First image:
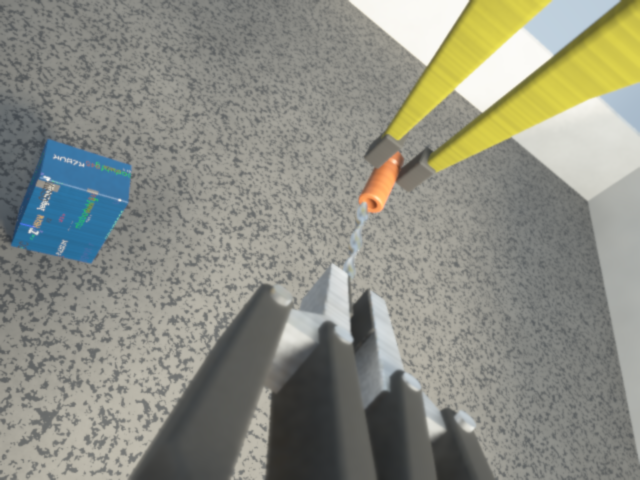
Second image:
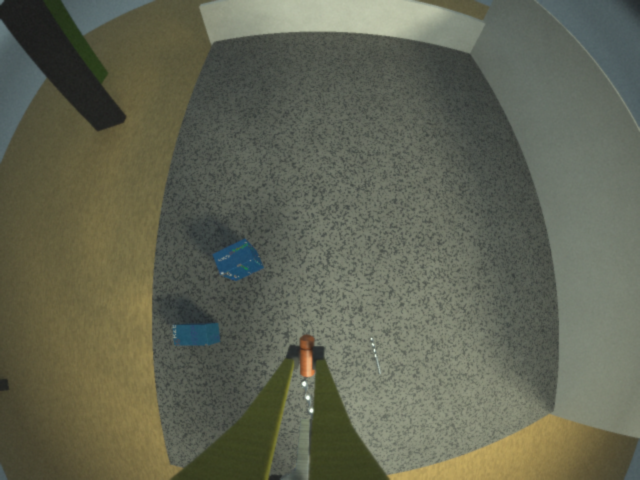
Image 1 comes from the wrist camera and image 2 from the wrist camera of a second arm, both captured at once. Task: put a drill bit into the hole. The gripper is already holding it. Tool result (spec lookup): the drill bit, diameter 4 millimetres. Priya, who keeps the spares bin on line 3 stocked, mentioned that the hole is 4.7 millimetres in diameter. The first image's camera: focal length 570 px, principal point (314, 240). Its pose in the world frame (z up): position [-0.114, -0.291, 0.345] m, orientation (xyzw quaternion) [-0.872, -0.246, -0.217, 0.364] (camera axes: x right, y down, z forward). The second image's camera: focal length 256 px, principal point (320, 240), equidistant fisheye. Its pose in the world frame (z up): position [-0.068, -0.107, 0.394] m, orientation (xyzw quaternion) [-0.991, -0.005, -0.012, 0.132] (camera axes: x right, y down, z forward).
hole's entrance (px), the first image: (370, 203)
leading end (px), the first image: (364, 205)
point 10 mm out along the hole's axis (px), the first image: (359, 226)
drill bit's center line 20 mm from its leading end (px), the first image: (351, 259)
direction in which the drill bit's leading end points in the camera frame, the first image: [0.24, -0.82, 0.52]
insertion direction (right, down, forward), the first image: [0.39, -0.72, 0.57]
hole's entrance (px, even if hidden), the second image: (307, 373)
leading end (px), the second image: (303, 380)
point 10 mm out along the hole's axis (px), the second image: (307, 388)
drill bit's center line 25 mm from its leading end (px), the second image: (311, 413)
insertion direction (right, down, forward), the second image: [0.01, -1.00, 0.03]
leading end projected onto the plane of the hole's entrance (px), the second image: (303, 375)
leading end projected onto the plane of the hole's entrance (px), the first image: (368, 197)
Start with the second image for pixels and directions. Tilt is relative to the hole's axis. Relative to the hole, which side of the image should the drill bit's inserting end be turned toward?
Right
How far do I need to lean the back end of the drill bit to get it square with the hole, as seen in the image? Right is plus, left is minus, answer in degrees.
-11°
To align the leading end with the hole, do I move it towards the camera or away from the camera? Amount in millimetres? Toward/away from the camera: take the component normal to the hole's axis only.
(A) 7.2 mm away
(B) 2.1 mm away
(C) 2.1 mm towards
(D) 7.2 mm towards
B
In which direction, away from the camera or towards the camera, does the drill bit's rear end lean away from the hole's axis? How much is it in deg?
0 deg
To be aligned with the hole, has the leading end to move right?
yes
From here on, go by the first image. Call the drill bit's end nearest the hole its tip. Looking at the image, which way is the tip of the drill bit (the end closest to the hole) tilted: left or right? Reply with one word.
left
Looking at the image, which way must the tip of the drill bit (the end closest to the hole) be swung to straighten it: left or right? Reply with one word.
right
